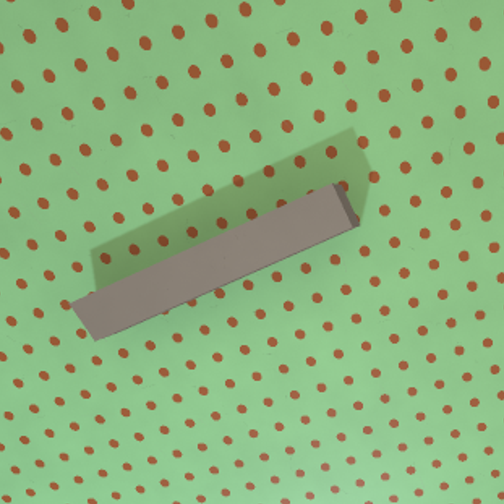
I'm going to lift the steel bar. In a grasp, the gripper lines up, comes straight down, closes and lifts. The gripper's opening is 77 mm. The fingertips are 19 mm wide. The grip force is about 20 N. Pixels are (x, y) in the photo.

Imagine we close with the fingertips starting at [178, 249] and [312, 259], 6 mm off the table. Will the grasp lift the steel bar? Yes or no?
No
